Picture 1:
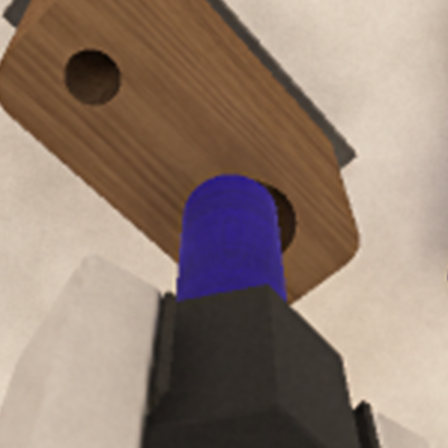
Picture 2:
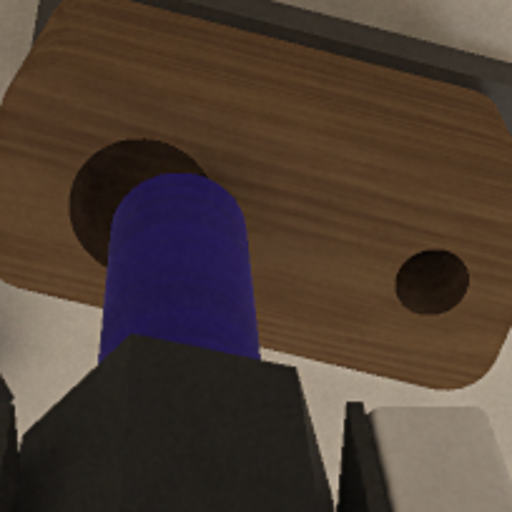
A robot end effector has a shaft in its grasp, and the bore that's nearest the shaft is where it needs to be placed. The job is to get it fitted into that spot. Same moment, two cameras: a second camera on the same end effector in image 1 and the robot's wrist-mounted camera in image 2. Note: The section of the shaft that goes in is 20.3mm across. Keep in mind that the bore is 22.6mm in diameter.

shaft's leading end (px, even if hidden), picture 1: (230, 214)
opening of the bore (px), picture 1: (246, 226)
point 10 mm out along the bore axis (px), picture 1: (248, 249)
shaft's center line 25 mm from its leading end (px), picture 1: (230, 270)
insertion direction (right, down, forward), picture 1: [-0.02, -0.63, 0.78]
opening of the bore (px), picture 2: (142, 210)
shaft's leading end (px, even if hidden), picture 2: (178, 230)
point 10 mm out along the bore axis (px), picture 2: (136, 237)
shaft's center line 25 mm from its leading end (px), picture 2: (179, 312)
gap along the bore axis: 3.1 mm
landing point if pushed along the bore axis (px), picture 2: (179, 222)
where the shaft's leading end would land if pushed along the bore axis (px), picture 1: (229, 207)
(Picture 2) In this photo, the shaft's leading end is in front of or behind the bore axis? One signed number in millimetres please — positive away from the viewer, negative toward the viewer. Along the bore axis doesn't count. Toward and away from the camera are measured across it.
0.7
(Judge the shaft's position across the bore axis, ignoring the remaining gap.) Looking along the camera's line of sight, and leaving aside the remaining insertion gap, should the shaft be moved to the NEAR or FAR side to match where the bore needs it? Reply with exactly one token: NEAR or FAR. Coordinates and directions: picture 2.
NEAR
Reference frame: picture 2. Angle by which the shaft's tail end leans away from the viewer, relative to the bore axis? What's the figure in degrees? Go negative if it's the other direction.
1.5
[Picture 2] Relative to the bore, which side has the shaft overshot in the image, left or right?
Right
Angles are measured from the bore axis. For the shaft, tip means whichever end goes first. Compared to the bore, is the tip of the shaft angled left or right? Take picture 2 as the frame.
Left.
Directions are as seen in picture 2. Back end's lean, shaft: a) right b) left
a
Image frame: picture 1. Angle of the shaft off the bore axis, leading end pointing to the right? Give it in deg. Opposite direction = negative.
1.4
